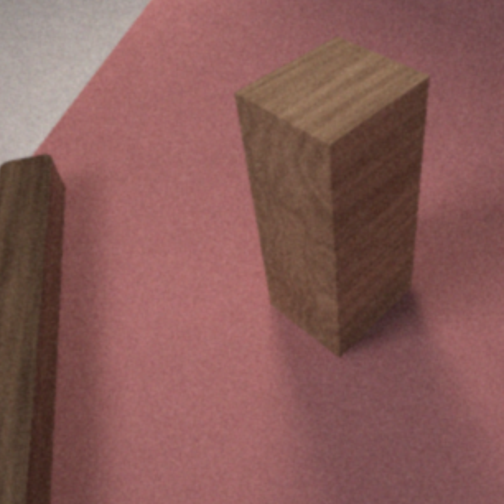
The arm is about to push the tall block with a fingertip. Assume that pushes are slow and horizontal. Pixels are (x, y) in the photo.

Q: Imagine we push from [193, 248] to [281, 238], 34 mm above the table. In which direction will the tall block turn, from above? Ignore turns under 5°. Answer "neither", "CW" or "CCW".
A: neither
